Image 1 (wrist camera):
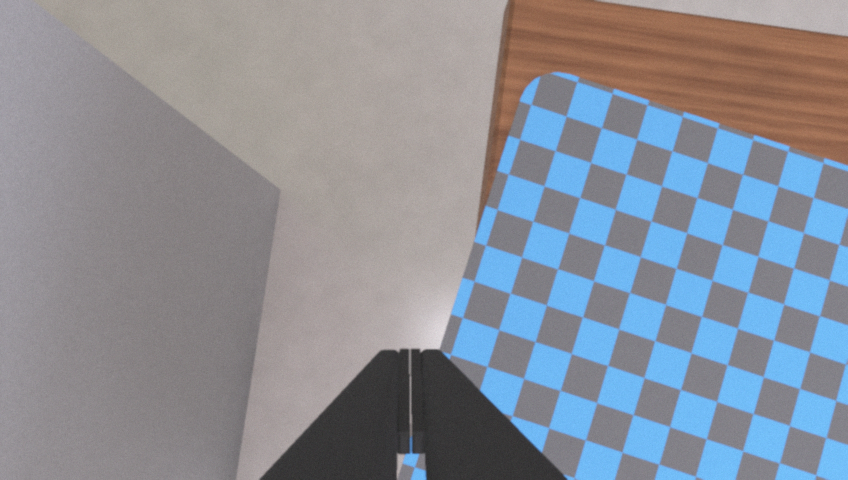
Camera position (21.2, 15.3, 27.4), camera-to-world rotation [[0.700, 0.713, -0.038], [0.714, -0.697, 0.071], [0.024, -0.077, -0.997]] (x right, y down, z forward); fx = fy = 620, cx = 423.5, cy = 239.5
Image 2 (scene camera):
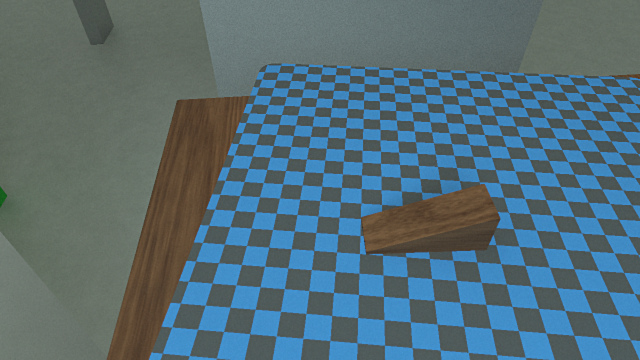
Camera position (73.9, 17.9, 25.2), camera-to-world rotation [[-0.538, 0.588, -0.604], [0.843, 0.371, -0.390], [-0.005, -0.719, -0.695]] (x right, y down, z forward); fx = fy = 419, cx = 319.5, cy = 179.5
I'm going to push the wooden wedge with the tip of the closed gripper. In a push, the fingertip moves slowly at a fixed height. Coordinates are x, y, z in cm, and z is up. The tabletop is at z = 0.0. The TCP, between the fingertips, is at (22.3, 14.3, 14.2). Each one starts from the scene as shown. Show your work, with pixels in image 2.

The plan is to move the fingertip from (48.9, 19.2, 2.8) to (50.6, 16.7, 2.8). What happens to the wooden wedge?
Center of mass: (441, 223)
Path: (523, 205) to (482, 207)
The line of the push goes through the center of mass.
That leaves almost no lever to turn it.
Answer: It slides along with almost no turn.

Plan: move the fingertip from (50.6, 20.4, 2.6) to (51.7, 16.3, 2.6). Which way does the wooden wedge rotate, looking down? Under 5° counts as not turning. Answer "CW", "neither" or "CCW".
Center of mass: (441, 223)
Path: (533, 230) to (470, 216)
The line of the push goes through the center of mass.
That leaves almost no lever to turn it.
Answer: neither
